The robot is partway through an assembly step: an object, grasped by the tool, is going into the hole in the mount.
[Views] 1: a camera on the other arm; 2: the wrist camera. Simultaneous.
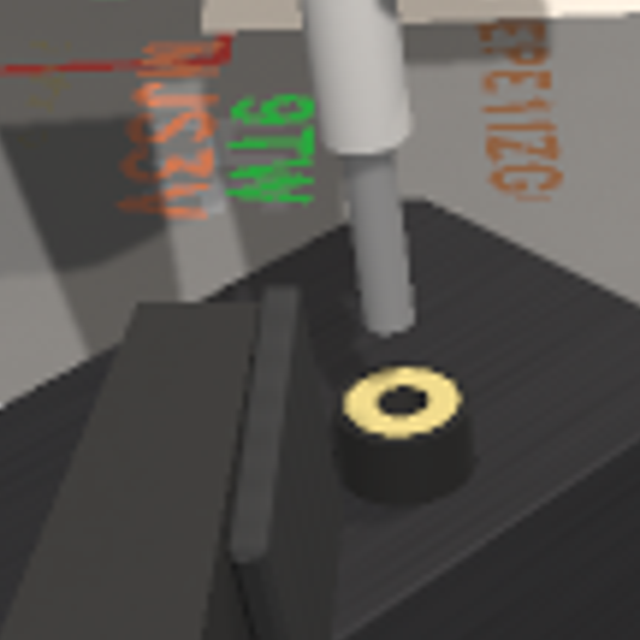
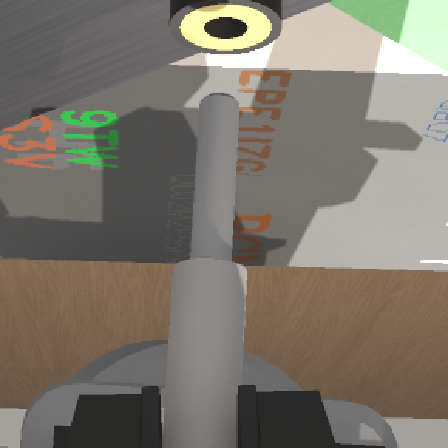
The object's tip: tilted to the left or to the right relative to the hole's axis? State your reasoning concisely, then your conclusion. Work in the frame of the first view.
Tip at (390,325)
20 mm back along its center line: (362,108)
If it were straight, that would be at (374,107)
The difference has a component of 12.0 px to the left
At about 13.3 px/mm, that's 12.0 / 13.3 = 0.9 mm
Its tail end leans asin(0.9 / 20) = 3° that way, so its tip points to the right
So: Right
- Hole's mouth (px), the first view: (402,401)
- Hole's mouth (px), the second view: (225,27)
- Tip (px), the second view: (219,98)
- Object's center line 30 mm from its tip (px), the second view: (203,391)
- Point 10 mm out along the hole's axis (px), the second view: (225,119)
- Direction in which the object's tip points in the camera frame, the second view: [0.06, -0.97, 0.24]
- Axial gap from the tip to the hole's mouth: 7.7 mm
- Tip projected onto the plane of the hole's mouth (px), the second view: (220,28)
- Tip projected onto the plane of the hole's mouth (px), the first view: (395,403)
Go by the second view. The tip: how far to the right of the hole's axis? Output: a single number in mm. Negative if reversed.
-0.5
